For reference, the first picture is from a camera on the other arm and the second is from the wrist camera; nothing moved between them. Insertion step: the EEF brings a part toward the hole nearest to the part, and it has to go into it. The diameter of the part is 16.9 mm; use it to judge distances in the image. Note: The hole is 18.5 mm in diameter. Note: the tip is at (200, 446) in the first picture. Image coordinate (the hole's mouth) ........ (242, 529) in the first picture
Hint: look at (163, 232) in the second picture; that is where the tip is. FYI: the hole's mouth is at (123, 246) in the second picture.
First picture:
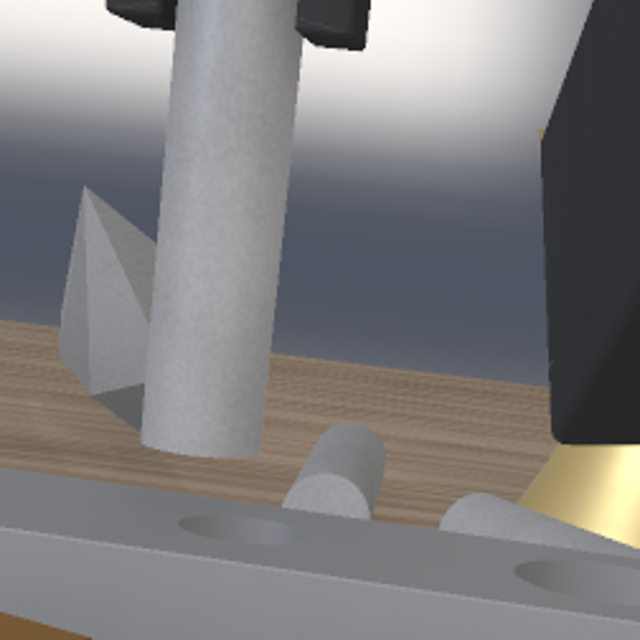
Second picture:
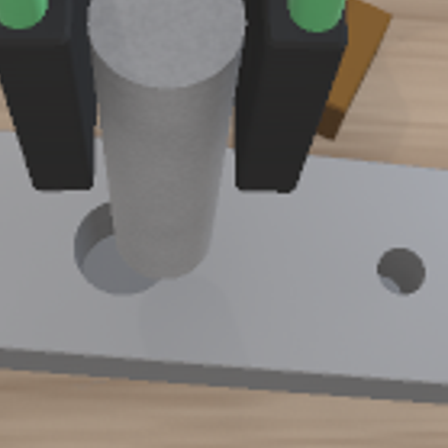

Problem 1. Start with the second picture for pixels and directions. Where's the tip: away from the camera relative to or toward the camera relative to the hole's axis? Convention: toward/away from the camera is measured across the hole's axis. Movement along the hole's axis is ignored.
toward
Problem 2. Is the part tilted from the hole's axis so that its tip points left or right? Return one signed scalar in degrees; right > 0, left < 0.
+0.1
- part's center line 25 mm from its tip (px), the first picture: (217, 265)
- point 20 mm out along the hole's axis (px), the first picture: (256, 388)
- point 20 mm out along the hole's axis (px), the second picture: (119, 210)
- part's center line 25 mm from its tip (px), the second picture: (164, 181)
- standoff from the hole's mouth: 10.8 mm
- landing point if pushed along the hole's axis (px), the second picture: (163, 251)
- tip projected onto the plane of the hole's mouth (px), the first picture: (193, 521)
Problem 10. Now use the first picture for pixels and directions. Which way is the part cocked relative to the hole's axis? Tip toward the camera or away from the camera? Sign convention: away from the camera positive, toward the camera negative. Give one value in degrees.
-0.1
